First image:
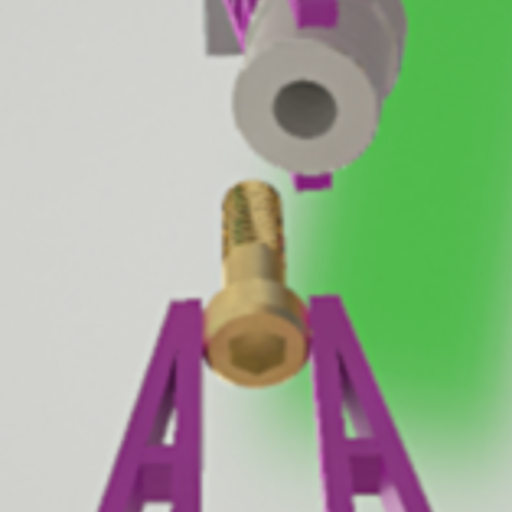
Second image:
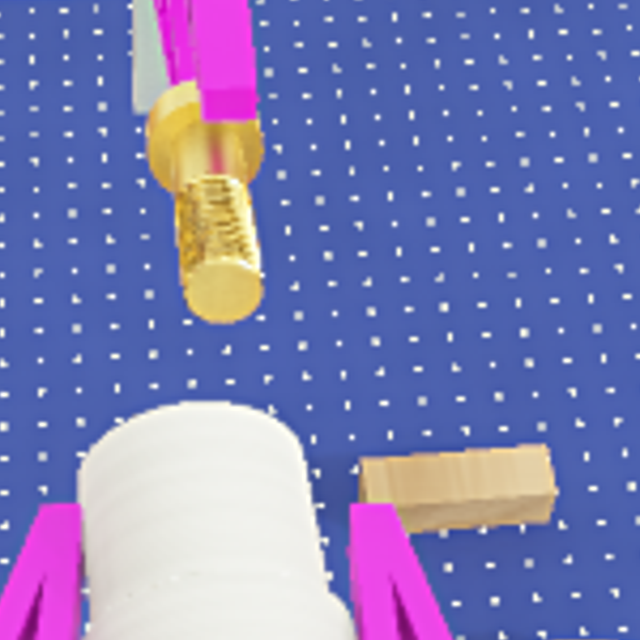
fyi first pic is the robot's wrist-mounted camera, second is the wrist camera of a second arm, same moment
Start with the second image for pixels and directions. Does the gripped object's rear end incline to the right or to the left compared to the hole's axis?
right
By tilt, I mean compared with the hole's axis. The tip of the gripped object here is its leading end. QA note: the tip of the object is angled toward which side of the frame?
Left
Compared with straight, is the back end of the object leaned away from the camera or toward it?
Away from the camera
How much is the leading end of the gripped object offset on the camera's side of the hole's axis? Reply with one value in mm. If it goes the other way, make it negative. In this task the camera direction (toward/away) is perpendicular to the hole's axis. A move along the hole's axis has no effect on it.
3.8
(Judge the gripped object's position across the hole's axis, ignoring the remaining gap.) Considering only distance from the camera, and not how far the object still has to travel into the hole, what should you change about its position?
Move it farther from the camera
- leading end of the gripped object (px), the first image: (251, 203)
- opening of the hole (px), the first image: (304, 109)
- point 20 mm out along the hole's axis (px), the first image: (282, 179)
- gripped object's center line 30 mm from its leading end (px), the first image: (256, 348)
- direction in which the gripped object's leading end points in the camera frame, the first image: [-0.04, -0.60, 0.80]
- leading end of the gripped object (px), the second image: (223, 292)
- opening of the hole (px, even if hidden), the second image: (190, 472)
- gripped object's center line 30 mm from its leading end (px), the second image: (202, 128)
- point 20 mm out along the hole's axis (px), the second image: (168, 311)
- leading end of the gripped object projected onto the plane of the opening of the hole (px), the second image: (248, 437)
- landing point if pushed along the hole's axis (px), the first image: (273, 141)
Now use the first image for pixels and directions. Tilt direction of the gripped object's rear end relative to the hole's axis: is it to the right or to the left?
right
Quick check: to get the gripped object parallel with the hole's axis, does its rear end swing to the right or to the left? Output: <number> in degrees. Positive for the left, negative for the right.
11
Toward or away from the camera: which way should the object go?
Toward the camera
